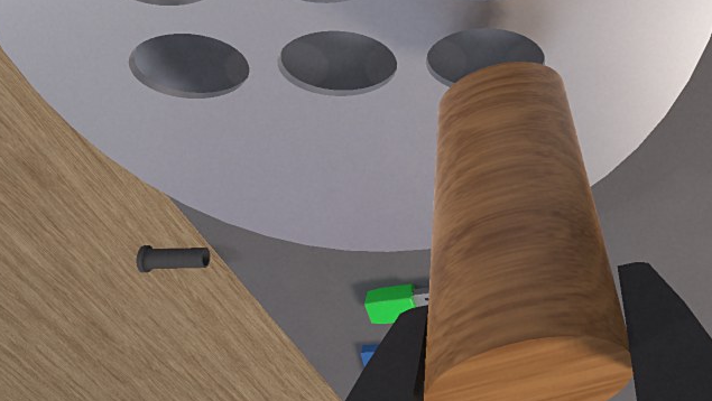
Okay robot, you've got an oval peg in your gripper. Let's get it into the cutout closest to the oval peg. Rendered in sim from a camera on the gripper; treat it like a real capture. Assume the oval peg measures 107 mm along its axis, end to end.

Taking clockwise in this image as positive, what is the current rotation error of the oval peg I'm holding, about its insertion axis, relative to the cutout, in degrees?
-15.0°

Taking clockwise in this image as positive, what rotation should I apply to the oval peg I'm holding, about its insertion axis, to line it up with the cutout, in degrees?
+15.0°

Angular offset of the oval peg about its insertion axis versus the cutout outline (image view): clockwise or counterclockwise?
counterclockwise

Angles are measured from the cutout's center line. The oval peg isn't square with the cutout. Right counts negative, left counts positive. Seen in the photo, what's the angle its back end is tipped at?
-3.7°

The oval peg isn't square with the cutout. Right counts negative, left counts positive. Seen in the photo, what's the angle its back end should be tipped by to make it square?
3.7°

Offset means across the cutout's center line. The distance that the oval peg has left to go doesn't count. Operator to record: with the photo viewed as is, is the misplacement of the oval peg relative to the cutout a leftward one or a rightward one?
Rightward
